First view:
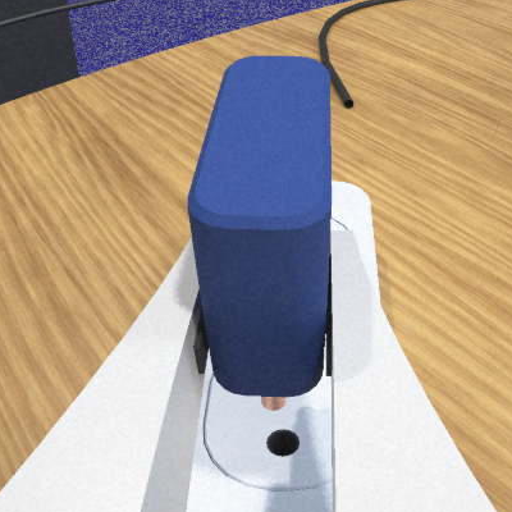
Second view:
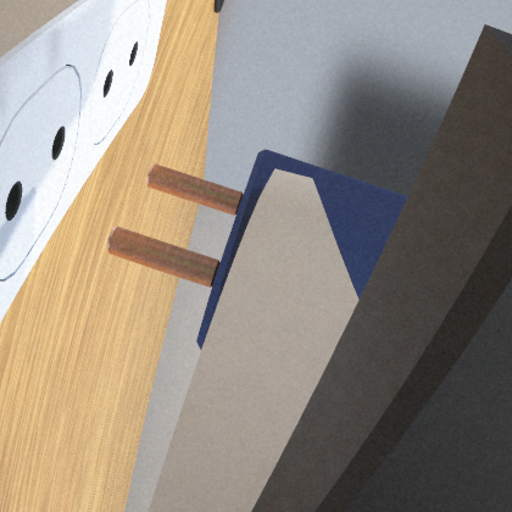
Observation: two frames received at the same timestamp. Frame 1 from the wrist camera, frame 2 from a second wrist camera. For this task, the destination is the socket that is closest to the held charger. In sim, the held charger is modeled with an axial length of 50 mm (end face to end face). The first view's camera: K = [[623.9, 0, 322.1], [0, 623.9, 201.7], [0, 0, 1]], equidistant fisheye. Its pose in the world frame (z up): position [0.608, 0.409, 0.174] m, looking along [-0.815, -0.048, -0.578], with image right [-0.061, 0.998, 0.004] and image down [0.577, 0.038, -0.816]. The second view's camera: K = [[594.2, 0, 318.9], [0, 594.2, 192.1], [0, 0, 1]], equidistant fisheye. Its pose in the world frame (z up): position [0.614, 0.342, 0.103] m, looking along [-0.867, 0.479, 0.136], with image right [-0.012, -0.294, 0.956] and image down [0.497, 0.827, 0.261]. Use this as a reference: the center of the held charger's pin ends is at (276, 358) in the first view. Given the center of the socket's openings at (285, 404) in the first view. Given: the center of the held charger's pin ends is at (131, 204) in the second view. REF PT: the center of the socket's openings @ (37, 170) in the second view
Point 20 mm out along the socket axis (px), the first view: (280, 340)
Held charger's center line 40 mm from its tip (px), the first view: (270, 180)
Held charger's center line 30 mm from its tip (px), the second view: (306, 261)
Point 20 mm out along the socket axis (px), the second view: (146, 200)
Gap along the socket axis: 18 mm
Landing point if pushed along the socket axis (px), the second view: (30, 175)
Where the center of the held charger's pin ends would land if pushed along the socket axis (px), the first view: (281, 415)
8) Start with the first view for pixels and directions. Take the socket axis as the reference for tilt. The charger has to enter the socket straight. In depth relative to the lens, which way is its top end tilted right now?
Toward the lens
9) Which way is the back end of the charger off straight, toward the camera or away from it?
Toward the camera, by 3.1°.
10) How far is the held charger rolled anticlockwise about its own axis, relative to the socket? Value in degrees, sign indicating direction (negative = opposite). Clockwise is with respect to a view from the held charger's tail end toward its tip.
0.0
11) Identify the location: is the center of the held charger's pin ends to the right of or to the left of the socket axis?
Left
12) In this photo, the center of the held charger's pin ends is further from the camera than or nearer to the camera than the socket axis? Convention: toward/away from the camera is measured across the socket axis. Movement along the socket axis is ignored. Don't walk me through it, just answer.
Nearer
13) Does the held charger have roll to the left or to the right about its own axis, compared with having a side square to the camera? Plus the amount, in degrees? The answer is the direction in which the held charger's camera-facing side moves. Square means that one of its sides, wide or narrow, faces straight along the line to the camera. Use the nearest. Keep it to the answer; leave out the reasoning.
Left, 4.9 degrees
